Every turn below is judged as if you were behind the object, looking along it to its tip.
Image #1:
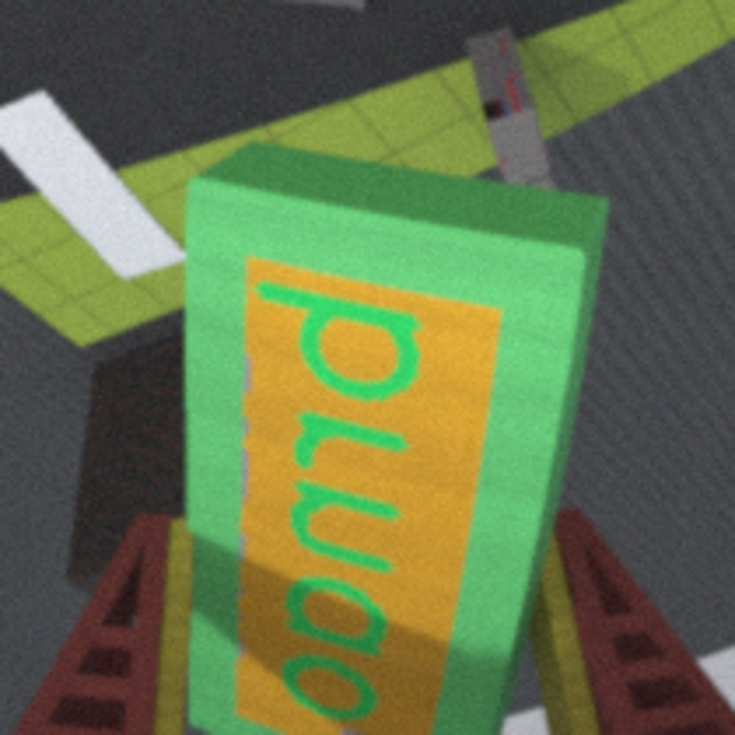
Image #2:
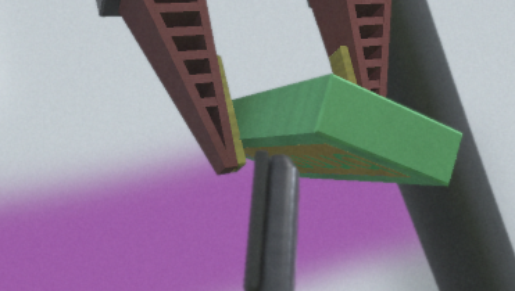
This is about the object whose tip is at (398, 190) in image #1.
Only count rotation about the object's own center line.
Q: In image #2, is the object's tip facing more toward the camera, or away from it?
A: Toward
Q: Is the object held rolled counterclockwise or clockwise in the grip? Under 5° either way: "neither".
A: Counterclockwise
